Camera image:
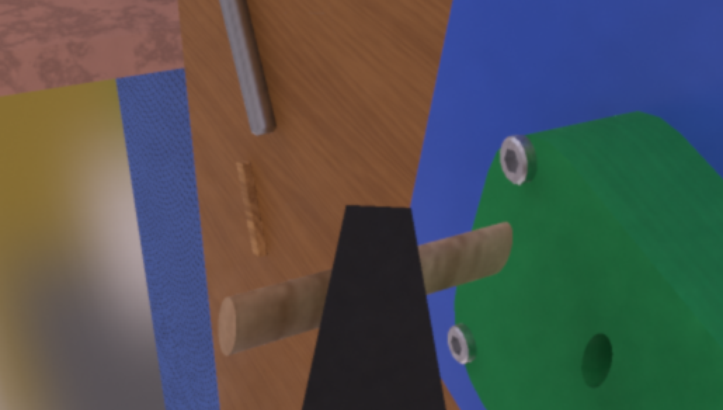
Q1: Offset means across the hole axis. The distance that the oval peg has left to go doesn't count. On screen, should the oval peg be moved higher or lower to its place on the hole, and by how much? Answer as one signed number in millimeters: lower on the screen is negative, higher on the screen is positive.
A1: -15.0 mm
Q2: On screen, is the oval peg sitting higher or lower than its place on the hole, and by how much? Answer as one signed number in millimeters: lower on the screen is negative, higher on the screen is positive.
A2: +15.0 mm
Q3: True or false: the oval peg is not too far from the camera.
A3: False
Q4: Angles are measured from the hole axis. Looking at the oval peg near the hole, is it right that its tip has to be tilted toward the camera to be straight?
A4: Yes
